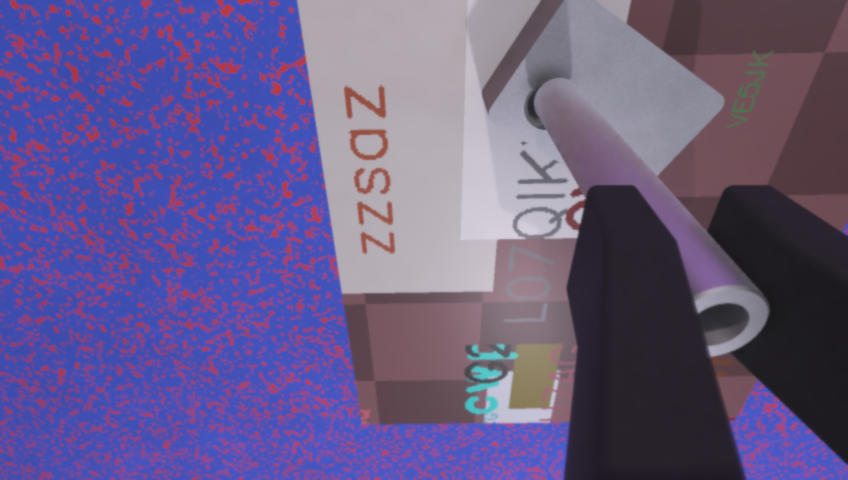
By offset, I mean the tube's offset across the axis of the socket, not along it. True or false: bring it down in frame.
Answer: True
